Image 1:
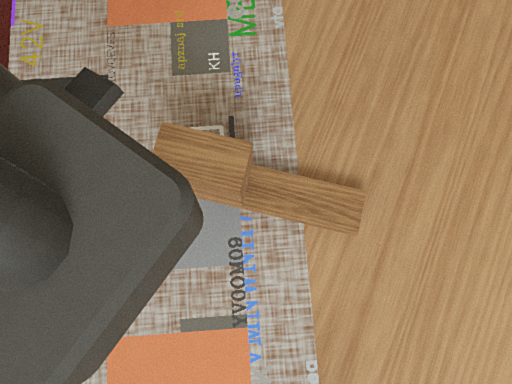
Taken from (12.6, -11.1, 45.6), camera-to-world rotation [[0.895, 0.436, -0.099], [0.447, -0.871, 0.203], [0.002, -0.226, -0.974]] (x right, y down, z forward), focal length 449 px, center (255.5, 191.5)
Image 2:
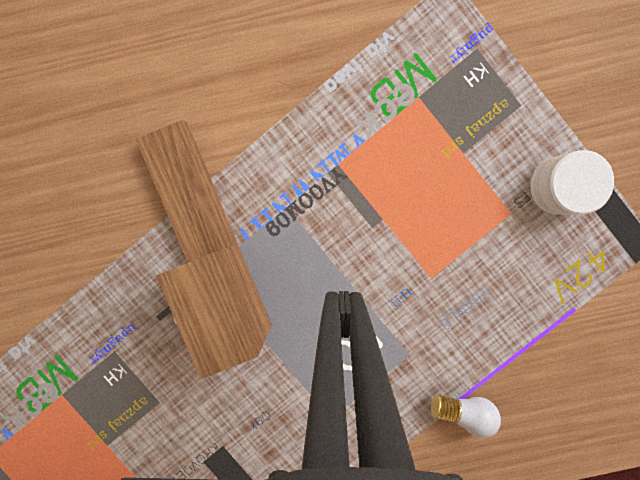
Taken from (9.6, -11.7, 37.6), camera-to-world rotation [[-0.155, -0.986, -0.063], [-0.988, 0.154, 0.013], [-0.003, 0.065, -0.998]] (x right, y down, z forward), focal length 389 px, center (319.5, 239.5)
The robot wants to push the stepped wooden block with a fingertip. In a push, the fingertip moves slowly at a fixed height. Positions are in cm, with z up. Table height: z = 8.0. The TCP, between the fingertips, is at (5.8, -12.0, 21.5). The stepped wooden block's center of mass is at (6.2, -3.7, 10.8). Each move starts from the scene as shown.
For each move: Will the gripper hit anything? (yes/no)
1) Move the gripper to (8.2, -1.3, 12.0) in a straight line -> yes
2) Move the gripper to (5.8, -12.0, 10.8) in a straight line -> no
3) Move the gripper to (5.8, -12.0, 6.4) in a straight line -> yes
